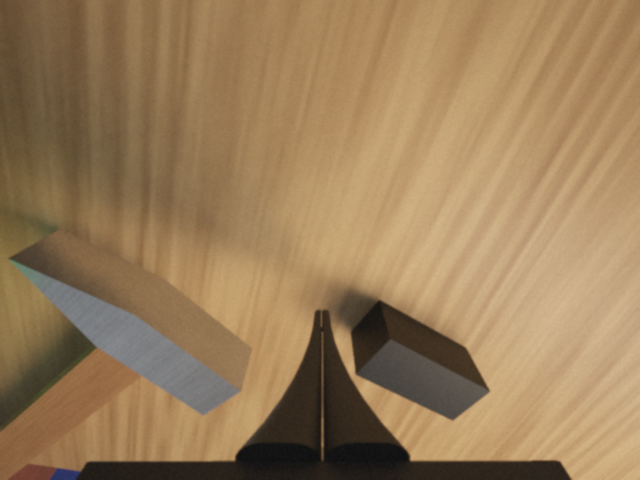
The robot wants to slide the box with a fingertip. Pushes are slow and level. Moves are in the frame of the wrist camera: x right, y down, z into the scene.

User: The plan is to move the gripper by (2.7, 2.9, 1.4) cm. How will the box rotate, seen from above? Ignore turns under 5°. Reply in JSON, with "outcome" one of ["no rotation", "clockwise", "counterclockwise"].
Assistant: {"outcome": "counterclockwise"}

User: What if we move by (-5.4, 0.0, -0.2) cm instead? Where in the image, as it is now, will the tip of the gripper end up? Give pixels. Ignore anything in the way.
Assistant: (199, 313)

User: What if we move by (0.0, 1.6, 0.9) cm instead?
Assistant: (321, 342)

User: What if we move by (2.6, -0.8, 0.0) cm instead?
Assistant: (379, 295)

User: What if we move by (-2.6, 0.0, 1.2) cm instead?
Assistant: (267, 306)

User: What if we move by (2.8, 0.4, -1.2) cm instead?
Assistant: (389, 327)
